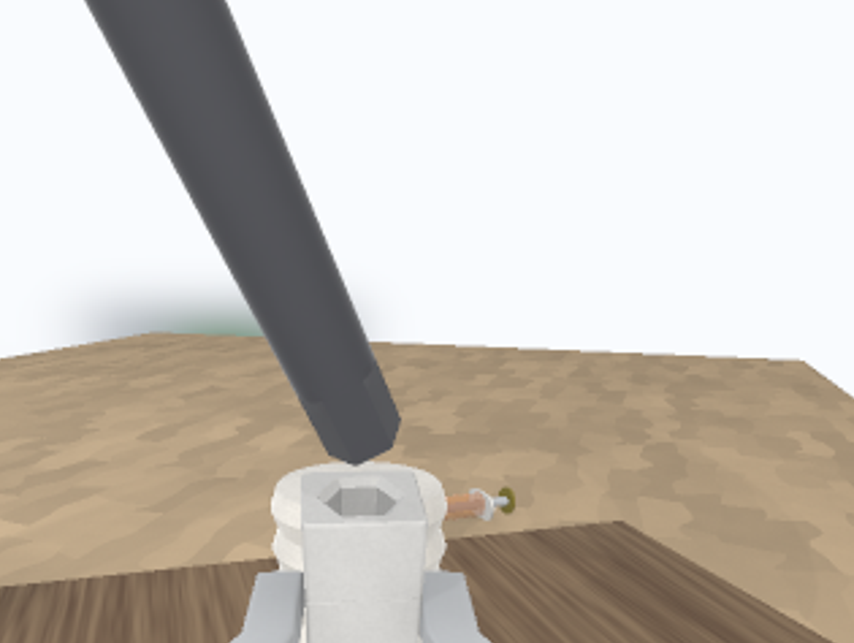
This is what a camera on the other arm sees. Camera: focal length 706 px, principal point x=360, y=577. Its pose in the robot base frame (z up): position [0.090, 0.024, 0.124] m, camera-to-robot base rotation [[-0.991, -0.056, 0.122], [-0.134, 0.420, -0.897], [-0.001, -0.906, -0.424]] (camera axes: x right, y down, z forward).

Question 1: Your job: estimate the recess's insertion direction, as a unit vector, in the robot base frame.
[0.04, -0.19, -0.98]
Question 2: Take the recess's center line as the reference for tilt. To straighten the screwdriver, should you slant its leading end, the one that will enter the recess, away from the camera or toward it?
toward
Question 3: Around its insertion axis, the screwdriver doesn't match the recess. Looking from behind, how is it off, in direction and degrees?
Counter-clockwise by 8°
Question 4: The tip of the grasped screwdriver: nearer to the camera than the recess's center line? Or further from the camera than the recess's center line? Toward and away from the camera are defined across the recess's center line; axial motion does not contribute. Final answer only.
Nearer
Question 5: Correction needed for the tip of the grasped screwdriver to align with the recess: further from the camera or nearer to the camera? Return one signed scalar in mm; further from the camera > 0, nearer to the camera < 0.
7.4
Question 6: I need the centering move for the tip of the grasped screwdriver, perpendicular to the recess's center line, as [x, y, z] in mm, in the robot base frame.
[1.4, -7.1, 1.4]
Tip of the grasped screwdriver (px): x=366, y=441
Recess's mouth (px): x=361, y=495
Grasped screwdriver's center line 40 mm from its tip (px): x=187, y=65
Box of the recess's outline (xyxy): [327, 480, 395, 511]
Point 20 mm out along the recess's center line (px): x=363, y=349
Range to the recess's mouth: 9.8 cm
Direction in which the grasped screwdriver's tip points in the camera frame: [0.36, 0.61, 0.71]
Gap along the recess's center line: 11.5 mm
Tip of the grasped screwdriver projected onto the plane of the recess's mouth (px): x=365, y=523
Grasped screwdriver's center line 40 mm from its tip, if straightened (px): x=372, y=12
